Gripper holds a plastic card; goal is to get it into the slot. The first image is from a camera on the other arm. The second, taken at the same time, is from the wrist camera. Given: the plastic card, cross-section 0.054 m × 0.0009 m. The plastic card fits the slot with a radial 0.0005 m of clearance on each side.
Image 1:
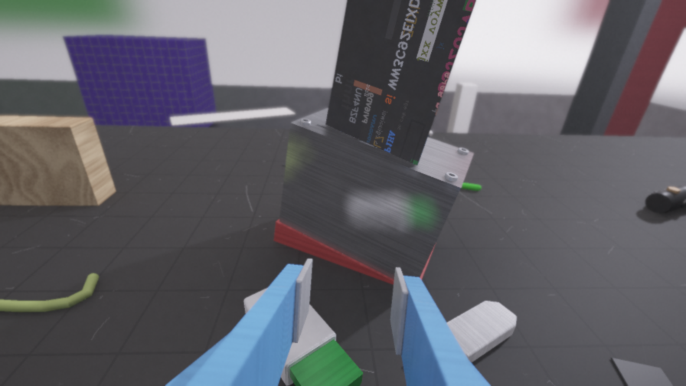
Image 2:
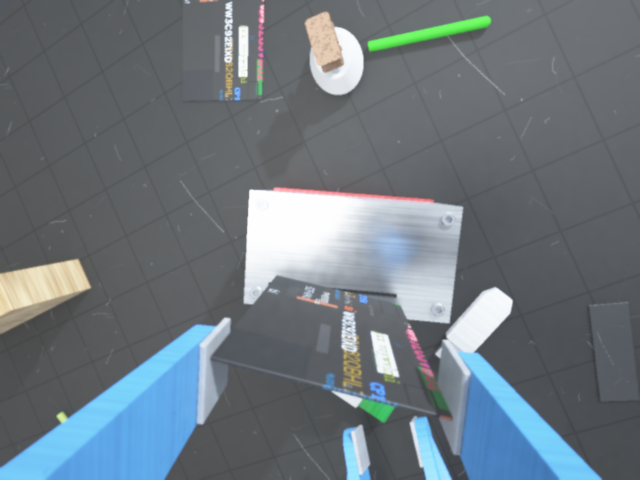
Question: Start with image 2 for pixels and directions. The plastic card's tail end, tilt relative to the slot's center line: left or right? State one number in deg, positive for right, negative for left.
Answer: 0
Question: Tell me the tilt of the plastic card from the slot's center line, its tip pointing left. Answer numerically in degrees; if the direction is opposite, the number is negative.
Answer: 0
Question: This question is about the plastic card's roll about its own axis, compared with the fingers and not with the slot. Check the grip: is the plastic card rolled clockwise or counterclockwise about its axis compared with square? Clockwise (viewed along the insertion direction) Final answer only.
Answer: Clockwise
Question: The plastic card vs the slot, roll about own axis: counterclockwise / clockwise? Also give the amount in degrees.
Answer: Clockwise, 8°
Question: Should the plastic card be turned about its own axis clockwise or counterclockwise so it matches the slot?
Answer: Counterclockwise
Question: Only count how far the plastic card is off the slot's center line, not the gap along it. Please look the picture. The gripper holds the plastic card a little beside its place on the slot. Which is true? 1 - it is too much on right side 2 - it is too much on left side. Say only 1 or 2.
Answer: 1
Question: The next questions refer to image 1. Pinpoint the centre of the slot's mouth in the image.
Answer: (363, 142)
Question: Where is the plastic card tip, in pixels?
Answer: (368, 143)
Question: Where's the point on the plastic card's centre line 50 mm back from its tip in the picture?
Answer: (396, 33)
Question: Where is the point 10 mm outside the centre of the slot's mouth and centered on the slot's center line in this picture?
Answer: (368, 123)
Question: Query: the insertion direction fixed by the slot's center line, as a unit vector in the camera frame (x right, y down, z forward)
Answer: [-0.18, 0.84, 0.52]
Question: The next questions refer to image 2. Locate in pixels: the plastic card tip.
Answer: (337, 290)
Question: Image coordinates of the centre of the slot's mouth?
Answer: (331, 290)
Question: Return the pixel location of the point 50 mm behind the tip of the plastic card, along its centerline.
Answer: (334, 331)
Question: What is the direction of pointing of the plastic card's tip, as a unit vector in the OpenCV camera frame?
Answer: [0.08, -0.11, 0.99]
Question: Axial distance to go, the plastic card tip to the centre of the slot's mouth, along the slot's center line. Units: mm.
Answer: 0 mm
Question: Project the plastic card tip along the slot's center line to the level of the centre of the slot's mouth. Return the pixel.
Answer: (337, 290)
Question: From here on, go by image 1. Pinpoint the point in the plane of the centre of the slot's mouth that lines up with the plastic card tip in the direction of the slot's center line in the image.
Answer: (368, 143)
